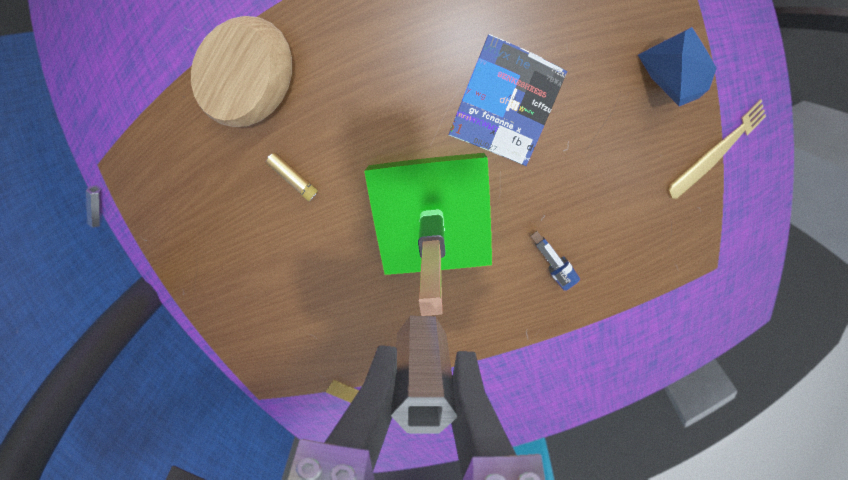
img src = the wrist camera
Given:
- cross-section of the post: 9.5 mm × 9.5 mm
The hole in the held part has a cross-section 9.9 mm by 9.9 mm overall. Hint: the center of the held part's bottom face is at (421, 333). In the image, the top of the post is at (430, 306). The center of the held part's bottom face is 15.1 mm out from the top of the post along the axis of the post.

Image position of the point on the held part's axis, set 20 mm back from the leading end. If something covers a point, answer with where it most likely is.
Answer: (422, 366)

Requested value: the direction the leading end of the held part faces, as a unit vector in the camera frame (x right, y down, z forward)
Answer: [-0.02, -0.34, 0.94]

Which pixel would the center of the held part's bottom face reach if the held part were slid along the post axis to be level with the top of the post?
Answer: (422, 310)

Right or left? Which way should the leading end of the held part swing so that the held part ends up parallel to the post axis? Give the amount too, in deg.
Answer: Right, 2.9 deg

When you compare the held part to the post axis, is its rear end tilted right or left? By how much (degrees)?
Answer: Right, 2.9 deg

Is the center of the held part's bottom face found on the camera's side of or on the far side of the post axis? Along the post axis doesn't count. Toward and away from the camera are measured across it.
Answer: Far side

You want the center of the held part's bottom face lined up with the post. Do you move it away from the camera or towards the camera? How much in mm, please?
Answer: Towards, 1.9 mm

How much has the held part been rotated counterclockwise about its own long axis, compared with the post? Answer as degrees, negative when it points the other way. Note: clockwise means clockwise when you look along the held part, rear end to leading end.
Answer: -9.8

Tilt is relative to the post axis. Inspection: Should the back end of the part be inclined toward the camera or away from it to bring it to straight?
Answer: The back end should be inclined 7.3° away from the camera.

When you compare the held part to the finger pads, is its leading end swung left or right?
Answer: Left
